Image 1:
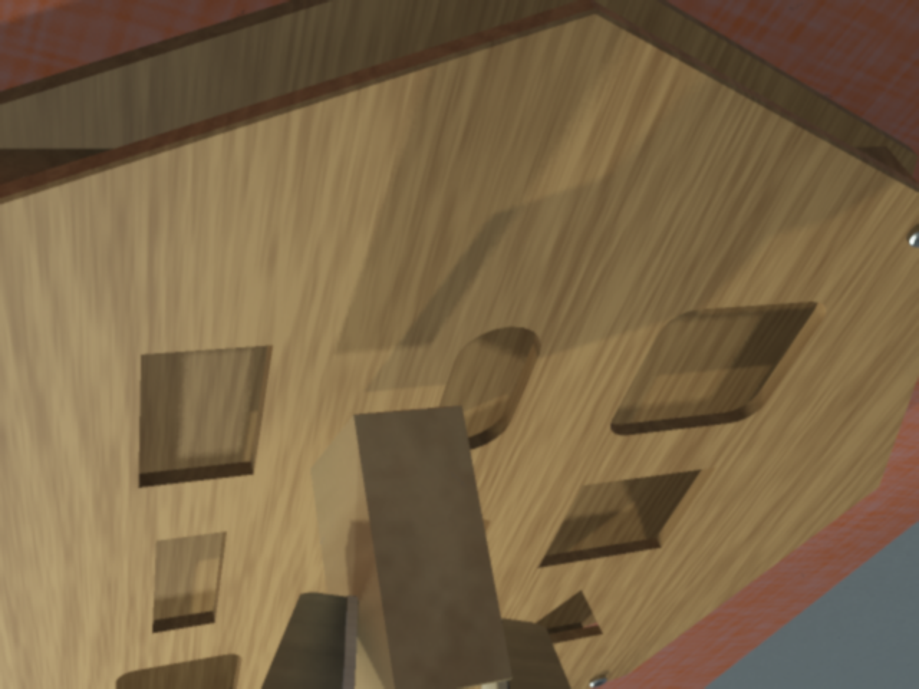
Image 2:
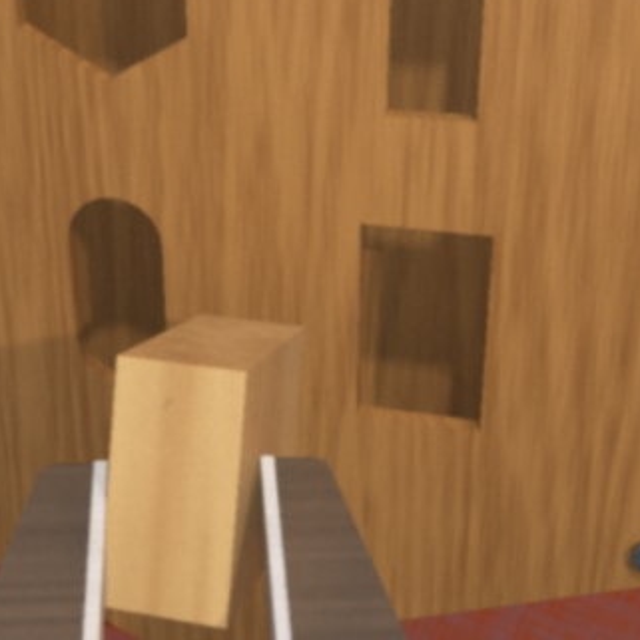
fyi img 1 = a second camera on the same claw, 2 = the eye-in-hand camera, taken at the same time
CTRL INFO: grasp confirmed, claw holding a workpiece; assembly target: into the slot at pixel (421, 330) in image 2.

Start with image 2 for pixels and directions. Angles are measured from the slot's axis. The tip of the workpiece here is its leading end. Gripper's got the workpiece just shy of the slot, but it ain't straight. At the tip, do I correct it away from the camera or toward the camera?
Toward

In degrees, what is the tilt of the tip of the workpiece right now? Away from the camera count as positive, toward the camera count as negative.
+21°

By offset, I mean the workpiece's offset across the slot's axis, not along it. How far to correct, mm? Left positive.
-16.5 mm

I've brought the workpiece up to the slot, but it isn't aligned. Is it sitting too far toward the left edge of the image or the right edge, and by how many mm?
The left edge, 16.5 mm

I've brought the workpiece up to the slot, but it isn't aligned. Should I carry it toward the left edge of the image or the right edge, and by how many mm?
The right edge, 16.5 mm

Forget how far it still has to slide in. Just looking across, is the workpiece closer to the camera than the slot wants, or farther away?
farther away

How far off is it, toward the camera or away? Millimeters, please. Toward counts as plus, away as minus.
-13.5 mm

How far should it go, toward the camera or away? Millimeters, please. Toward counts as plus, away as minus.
+13.5 mm
